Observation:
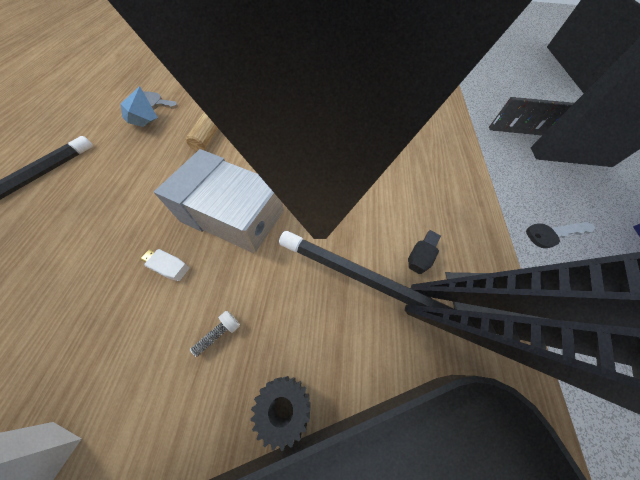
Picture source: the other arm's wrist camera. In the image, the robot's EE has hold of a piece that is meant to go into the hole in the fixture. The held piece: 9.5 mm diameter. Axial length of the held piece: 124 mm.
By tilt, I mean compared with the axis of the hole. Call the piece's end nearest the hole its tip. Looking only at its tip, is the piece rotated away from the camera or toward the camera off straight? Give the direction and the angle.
Toward the camera, 2°
